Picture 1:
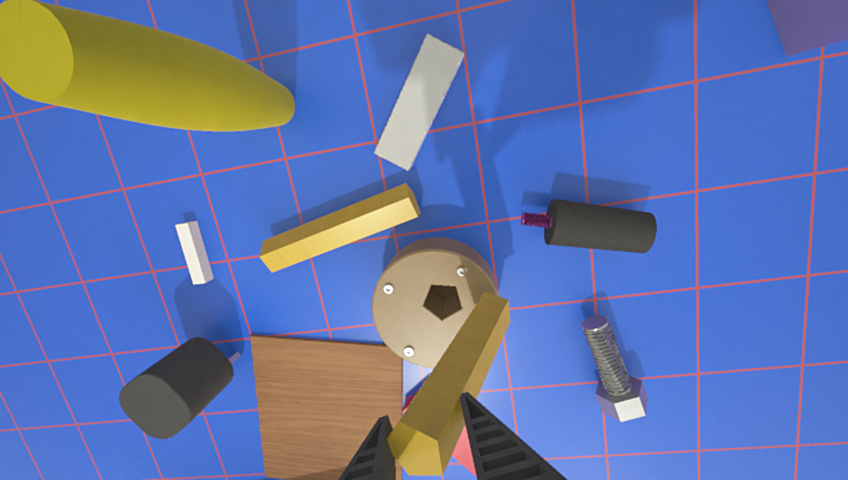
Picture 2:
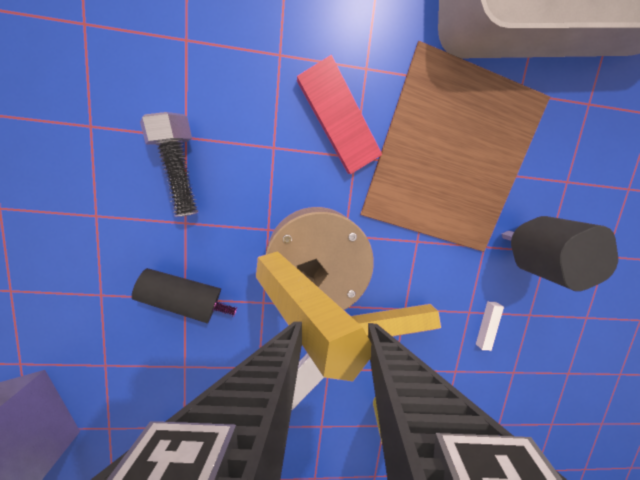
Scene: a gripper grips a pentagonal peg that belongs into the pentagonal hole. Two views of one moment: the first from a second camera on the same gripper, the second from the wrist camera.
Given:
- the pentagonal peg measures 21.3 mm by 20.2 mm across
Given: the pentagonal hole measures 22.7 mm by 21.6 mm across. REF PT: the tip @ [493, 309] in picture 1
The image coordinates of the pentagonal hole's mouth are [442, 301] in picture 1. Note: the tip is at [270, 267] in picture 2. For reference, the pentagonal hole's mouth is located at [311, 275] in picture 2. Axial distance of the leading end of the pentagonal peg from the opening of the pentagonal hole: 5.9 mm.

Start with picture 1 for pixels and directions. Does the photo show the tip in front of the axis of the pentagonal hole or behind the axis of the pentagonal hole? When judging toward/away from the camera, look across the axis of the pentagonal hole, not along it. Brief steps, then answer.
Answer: Picture 1: tip at [493, 309], pentagonal hole at [442, 301]
Picture 2: tip at [270, 267], pentagonal hole at [311, 275]
Let g be the gap along the axis, d the offset away from picture 1's camera, and s the offset to the right in picture 1
s ≈ 28.0 mm
In picture 1 it looks 0.1 mm out along the axis: 0.4 g + 0.9 d - 0.15 s = 0.1
In picture 2 it looks -11.3 mm out along the axis: 0.35 g - 0.84 d - 0.42 s = -11.3
Solving: g = 6.2 mm, d = 2.0 mm
Answer: Behind

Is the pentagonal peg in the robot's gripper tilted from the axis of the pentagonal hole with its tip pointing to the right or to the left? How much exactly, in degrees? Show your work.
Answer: Tip at [493, 309]
50 mm back along its center line: [464, 361]
If it were straight, that would be at [501, 360]
The difference has a component of 37.1 px to the left
At about 2.37 px/mm, that's 37.1 / 2.37 = 15.7 mm
Its rear end leans asin(15.7 / 50) = 18° that way, so its tip points to the right
Answer: 18° right

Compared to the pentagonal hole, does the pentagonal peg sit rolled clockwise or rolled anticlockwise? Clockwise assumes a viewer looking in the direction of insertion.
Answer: Clockwise

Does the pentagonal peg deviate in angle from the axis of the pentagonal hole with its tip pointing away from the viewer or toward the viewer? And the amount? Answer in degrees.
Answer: 3° toward

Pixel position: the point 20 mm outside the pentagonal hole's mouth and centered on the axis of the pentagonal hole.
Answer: [440, 316]

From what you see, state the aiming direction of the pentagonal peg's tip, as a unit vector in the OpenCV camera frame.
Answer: [0.41, -0.29, 0.86]

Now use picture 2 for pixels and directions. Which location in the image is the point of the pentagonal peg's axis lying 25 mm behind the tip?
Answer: [282, 280]

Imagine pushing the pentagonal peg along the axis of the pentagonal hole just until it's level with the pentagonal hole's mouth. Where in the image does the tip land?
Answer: [271, 264]

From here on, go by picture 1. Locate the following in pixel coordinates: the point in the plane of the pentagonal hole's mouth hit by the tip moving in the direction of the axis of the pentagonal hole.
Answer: [492, 305]

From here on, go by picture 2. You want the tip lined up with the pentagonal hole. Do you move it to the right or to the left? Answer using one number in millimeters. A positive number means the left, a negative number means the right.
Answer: -26.4

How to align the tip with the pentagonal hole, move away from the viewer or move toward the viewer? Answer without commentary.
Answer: Away

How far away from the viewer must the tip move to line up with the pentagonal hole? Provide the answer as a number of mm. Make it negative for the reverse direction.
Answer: 9.5
